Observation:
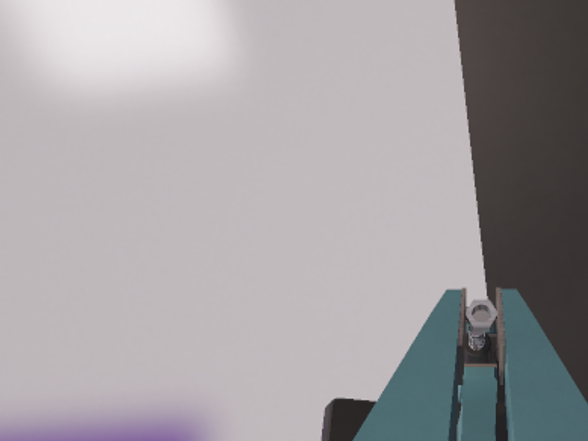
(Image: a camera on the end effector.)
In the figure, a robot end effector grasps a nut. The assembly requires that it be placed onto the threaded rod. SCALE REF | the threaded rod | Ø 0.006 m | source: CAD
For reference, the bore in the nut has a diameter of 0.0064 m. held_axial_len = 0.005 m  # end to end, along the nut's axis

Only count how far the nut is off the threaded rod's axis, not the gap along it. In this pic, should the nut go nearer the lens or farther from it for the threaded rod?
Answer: Nearer

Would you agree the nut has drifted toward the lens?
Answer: No

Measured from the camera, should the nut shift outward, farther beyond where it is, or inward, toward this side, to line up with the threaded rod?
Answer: Inward

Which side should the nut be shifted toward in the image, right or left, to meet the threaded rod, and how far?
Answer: Left, 1.4 mm
